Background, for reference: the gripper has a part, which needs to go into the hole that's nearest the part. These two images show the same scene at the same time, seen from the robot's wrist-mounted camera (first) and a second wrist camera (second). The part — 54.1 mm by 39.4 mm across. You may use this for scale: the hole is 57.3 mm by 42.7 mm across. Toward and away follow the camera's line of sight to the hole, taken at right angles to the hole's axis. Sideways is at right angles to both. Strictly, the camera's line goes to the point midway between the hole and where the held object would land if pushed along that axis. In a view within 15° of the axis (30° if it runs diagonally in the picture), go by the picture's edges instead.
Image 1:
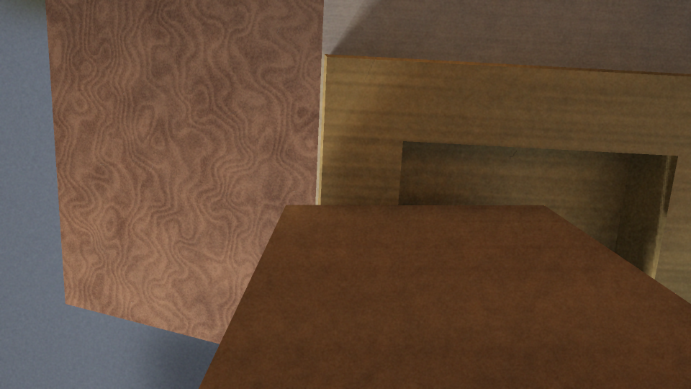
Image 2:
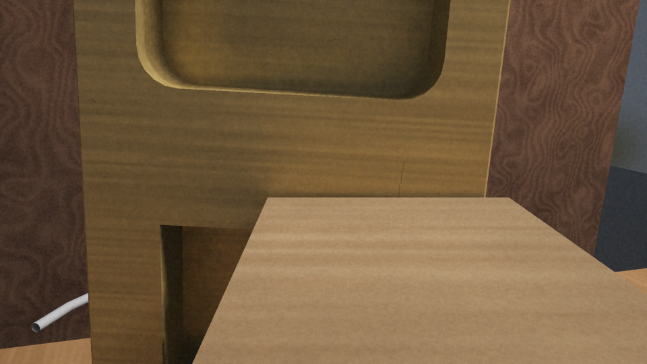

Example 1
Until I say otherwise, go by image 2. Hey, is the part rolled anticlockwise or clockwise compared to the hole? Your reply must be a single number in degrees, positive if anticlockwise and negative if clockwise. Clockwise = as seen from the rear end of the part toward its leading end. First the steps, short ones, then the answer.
Across its leading end, its midline runs from [272, 278] to [499, 278]
Matched to the hole, that would run from [272, 272] to [499, 284]
So it's rolled about 3° anticlockwise
=> 3
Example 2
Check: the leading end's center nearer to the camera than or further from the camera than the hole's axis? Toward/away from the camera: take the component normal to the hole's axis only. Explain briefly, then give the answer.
Image 2: leading end at [385, 278], hole at [280, 315]
Image 1: leading end at [412, 292], hole at [527, 246]
Let g be the gap along the axis, d the offset away from image 2's camera, and s the offset to the right in image 2
s ≈ 25.1 mm
In image 2 it looks -12.2 mm out along the axis: 0.47 g + 0.86 d - 0.19 s = -12.2
In image 1 it looks -9.5 mm out along the axis: 0.43 g - 0.64 d - 0.64 s = -9.5
Solving: g = 1.3 mm, d = -9.4 mm
=> Nearer
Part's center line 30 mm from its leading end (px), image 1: [433, 365]
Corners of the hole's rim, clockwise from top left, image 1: [403, 141], [678, 155], [642, 343], [388, 330]
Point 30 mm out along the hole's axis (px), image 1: [588, 304]
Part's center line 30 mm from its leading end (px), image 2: [405, 348]
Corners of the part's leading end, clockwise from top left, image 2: [270, 198], [506, 199], [493, 353], [273, 352]
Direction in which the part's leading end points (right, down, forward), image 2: [0.01, -0.22, 0.98]
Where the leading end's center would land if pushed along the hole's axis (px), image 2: [385, 276]
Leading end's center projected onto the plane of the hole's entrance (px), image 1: [411, 290]
